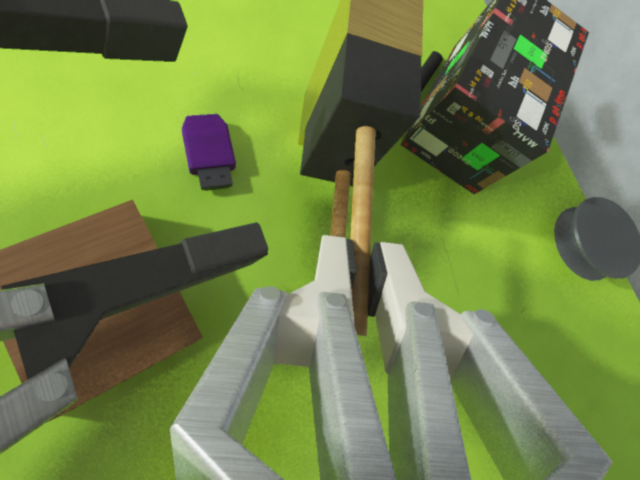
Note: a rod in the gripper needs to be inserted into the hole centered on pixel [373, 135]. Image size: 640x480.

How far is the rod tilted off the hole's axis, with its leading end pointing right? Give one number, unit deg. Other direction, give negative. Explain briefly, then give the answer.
Leading end at (365, 131)
50 mm back along its center line: (358, 276)
If it were straight, that would be at (355, 274)
The difference has a component of 3.3 px right
At about 3.3 px/mm, that's 3.3 / 3.3 = 1.0 mm
Its tail end leans asin(1.0 / 50) = 1° that way, so its leading end points left
Final answer: -1
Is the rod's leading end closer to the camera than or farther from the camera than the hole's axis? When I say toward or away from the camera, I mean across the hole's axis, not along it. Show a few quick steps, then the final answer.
Leading end at (365, 131), hole at (373, 135)
Gap along the axis ≈ 2.7 mm
Pushed straight in, it lands at (366, 124)
Its miss has a component of 10.4 px closer to the camera
Scale that way ≈ 1.66 px/mm
Offset = 10.4 / 1.66 = 6.3 mm
Final answer: closer
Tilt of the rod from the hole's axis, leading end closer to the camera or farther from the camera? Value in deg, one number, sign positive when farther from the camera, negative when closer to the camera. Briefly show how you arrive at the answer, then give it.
Leading end at (365, 131)
50 mm back along its center line: (358, 276)
If it were straight, that would be at (355, 274)
The difference has a component of 1.9 px farther from the camera
At about 0.72 px/mm, that's 1.9 / 0.72 = 2.6 mm
Its tail end leans asin(2.6 / 50) = 3° that way, so its leading end points closer to the camera
Final answer: -3
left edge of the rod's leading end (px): (356, 131)
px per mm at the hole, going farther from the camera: 1.6
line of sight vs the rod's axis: 59°
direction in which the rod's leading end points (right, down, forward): [0.07, -0.96, 0.25]
